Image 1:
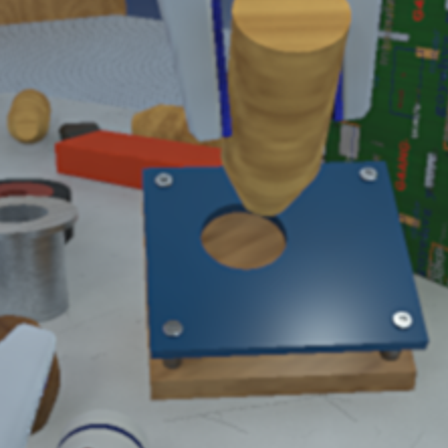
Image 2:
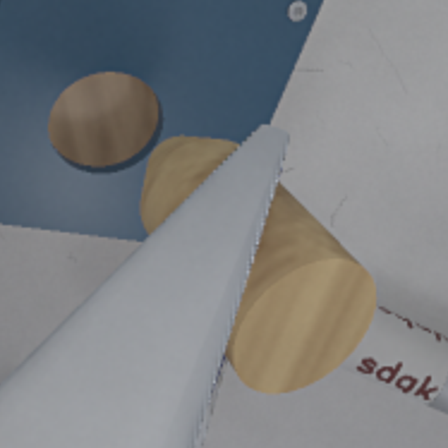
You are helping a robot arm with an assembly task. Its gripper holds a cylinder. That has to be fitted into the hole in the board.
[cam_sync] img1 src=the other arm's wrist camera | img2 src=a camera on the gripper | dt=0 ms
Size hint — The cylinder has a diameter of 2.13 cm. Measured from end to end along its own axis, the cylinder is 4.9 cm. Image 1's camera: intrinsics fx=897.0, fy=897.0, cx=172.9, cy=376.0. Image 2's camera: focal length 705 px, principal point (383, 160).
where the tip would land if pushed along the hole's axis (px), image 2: (145, 119)
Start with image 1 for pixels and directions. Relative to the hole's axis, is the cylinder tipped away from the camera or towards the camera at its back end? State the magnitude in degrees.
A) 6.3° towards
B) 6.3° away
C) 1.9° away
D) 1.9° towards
D
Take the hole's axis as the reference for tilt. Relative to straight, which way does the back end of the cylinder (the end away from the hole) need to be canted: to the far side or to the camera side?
Far side
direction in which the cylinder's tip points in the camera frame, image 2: [-0.56, -0.44, 0.70]
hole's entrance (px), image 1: (243, 235)
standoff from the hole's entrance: 19.9 mm
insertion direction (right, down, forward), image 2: [-0.54, -0.43, 0.73]
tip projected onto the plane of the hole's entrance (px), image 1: (257, 255)
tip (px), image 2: (177, 163)
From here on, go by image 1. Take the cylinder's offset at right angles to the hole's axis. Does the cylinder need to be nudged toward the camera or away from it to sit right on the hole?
Away from it
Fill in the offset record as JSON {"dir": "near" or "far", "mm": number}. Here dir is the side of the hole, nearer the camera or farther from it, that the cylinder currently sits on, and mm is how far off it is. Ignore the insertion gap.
{"dir": "near", "mm": 5.9}
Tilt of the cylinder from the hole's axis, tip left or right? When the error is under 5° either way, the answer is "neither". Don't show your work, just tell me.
neither
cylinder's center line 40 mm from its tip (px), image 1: (286, 52)
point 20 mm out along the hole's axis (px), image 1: (250, 176)
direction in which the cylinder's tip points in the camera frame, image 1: [-0.01, 0.51, 0.86]
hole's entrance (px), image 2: (108, 124)
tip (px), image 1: (265, 197)
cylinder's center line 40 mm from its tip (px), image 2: (278, 289)
